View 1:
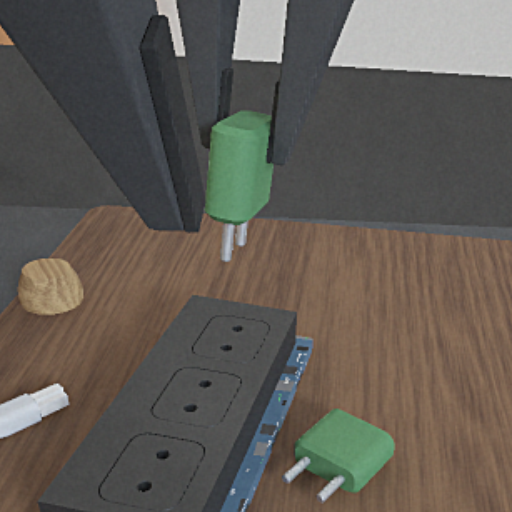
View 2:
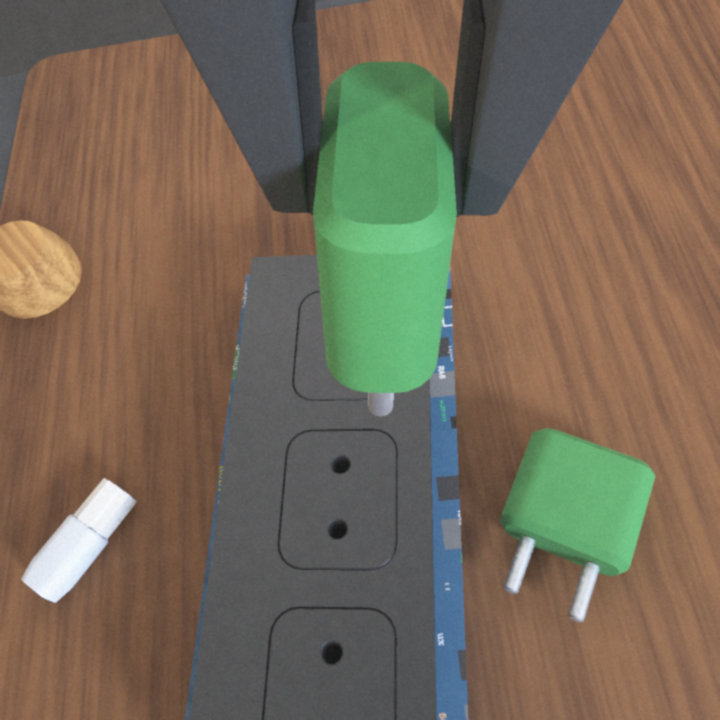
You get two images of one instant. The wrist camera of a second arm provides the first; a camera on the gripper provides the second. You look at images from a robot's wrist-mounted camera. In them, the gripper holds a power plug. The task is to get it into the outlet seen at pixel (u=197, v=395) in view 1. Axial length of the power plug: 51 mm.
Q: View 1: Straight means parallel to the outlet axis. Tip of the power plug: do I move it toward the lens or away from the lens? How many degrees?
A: Away from the lens, 5°

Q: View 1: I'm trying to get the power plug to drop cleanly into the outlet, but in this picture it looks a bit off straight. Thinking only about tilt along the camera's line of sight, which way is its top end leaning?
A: Away from the camera

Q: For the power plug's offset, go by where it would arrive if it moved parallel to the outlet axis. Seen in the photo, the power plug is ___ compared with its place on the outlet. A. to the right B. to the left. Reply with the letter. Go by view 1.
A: A

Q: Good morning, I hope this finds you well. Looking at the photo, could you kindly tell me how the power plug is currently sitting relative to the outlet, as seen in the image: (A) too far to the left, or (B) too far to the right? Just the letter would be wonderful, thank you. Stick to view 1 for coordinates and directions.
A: B

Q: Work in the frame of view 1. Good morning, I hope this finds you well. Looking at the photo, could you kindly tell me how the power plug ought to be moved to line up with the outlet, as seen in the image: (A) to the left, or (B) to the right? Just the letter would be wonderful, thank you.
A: A

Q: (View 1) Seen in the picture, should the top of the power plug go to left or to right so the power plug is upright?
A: left

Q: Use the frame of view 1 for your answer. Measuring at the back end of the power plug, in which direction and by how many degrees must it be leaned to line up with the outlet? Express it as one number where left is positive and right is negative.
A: +7°

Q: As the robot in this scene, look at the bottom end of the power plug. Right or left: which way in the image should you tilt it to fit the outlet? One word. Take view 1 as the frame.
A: right

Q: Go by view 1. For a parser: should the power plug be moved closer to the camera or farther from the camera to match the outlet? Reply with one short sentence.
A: It should be moved farther from the camera.

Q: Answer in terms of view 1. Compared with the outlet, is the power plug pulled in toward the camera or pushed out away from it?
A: Pulled in
